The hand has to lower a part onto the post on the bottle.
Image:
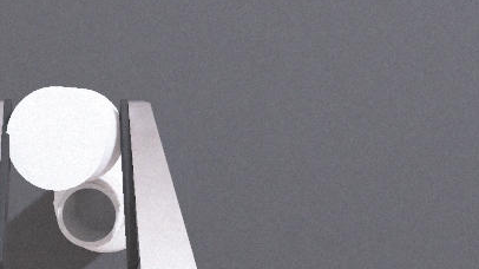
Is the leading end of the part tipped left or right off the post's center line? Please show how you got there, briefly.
Leading end at [79, 135]
10 mm back along its center line: [62, 137]
If it were straight, that would be at [67, 138]
The difference has a component of 6.0 px left
At about 6.16 px/mm, that's 6.0 / 6.16 = 1.0 mm
Its back end leans asin(1.0 / 10) = 6° that way, so its leading end points right
Answer: right
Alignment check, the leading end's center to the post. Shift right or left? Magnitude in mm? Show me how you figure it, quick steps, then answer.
Leading end at [79, 135], post at [88, 215]
Gap along the axis ≈ 0.9 mm
Pushed straight on, it lands at [80, 135]
Its miss has a component of 8.8 px left
Scale that way ≈ 5.68 px/mm
Offset = 8.8 / 5.68 = 1.5 mm
Answer: right, 1.5 mm
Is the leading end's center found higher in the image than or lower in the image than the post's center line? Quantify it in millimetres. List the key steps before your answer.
Leading end at [79, 135], post at [88, 215]
Gap along the axis ≈ 0.9 mm
Pushed straight on, it lands at [80, 135]
Its miss has a component of 79.7 px up in the image
Scale that way ≈ 5.75 px/mm
Offset = 79.7 / 5.75 = 13.9 mm
Answer: higher, 13.9 mm
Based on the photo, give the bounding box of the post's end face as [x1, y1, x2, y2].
[56, 182, 121, 247]
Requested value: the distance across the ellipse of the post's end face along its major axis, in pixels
67 px
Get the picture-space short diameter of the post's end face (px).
64 px
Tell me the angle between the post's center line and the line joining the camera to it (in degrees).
13 degrees
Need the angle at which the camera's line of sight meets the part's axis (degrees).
16 degrees
